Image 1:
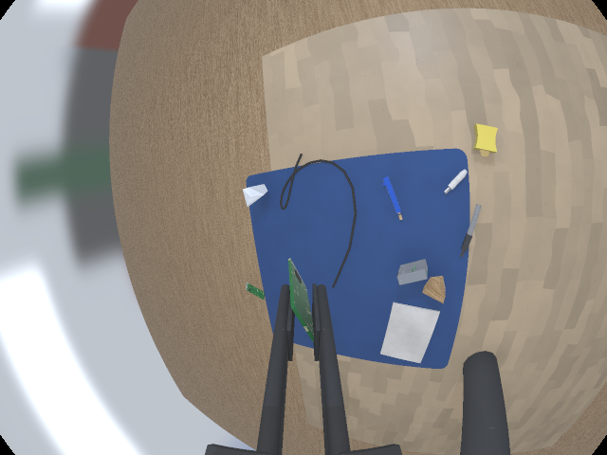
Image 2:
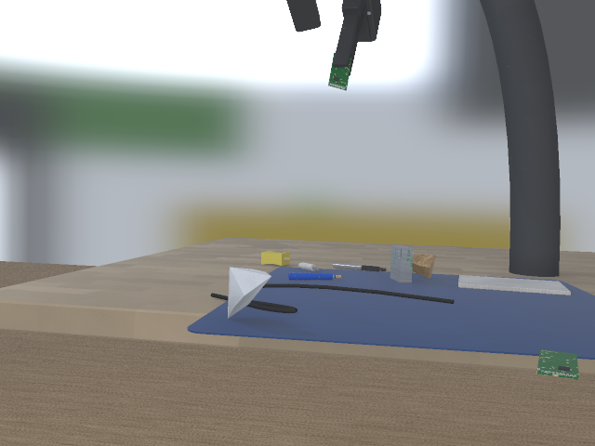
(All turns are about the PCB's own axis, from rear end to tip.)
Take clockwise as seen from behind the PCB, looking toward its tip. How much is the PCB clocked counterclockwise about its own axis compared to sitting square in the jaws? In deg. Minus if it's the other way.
25

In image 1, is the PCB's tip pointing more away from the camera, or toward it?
Away

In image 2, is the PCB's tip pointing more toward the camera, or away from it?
Toward

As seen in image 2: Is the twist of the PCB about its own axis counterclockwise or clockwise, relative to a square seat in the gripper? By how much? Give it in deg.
25 degrees clockwise
